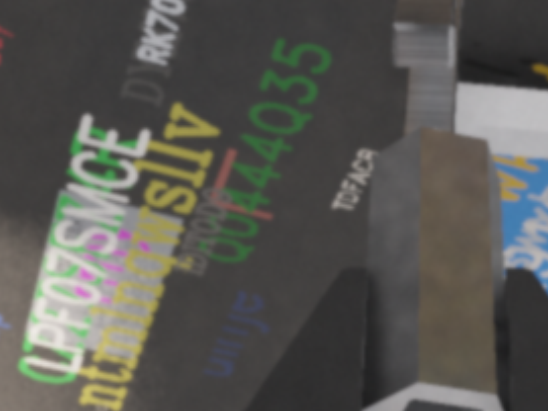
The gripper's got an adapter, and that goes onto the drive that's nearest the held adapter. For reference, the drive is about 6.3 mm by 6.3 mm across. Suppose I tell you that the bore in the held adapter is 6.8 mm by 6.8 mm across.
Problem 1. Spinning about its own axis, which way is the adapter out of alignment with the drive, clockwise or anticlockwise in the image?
It's out clockwise.

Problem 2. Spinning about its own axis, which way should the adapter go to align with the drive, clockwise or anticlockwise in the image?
It should go anticlockwise.

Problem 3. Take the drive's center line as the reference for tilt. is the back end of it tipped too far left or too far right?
right

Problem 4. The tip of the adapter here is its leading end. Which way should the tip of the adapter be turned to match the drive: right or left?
Right

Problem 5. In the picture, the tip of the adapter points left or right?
left

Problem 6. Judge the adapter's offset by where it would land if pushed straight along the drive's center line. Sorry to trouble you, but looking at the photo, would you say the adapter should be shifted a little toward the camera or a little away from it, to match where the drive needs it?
toward

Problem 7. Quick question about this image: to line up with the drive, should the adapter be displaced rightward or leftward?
It should be displaced leftward.

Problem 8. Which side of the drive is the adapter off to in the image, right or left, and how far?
Right, 2.3 mm

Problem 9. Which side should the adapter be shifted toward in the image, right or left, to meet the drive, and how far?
Left, 2.3 mm
